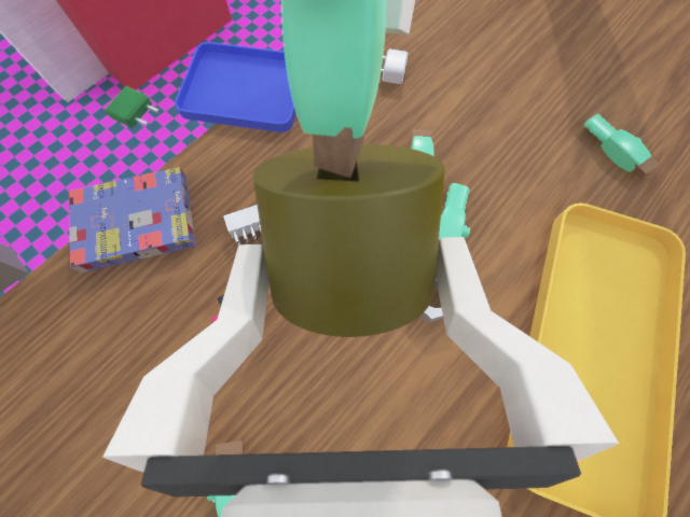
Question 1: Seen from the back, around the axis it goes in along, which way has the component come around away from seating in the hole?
Clockwise
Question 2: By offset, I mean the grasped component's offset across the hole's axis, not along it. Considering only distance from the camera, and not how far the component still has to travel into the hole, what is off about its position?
It is too far from the camera
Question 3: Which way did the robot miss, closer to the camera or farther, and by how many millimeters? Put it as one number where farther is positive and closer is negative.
+1.9 mm
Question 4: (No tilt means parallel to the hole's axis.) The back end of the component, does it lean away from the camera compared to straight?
No
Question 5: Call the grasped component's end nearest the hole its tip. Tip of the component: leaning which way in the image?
Left
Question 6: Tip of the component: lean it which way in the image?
Right
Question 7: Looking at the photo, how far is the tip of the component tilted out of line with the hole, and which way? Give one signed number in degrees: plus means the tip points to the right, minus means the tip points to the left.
-1.8°
